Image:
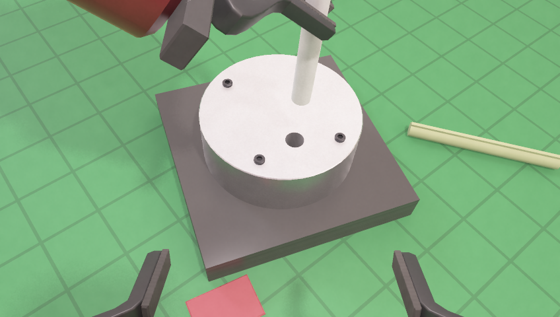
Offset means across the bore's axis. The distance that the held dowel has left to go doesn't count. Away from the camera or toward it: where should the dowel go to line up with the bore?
Away from it
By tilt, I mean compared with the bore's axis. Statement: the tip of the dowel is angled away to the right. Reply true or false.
false
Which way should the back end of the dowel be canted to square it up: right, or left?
It should be canted left.
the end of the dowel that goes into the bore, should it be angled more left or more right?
right
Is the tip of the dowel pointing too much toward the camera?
No
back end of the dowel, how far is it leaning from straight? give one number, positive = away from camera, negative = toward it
-2°
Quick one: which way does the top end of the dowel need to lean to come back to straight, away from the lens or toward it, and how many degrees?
Away from the lens, 2°
